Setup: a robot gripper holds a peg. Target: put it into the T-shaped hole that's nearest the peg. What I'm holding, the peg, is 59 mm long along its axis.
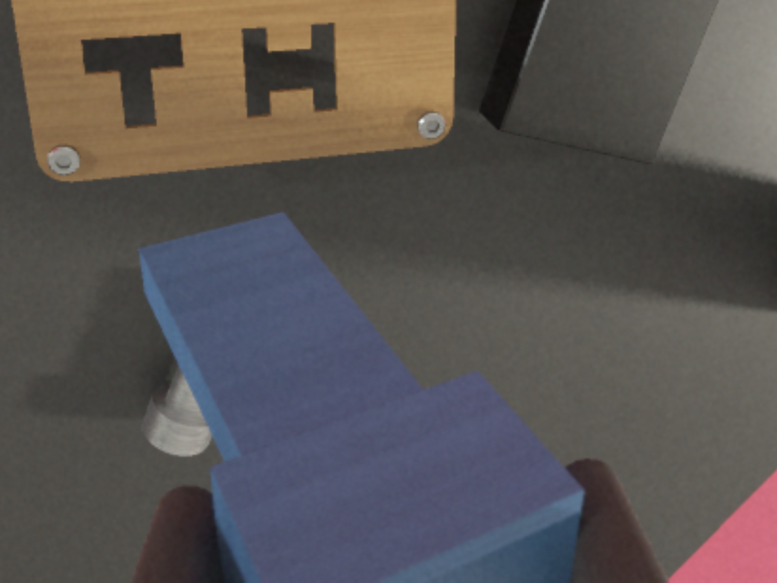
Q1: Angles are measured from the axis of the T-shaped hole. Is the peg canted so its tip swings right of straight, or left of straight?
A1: Left
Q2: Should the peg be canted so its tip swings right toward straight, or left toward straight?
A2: Right
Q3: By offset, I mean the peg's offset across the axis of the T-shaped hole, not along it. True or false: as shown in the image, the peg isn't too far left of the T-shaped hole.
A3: True
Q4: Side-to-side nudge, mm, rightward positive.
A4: -10.1 mm
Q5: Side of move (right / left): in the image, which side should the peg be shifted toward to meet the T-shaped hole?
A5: Left
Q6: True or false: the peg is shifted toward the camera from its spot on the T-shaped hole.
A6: False
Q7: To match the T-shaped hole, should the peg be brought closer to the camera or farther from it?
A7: Closer
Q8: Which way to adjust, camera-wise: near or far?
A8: Near.
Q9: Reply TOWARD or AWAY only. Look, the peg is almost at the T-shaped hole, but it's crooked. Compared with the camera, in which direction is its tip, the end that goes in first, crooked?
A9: TOWARD
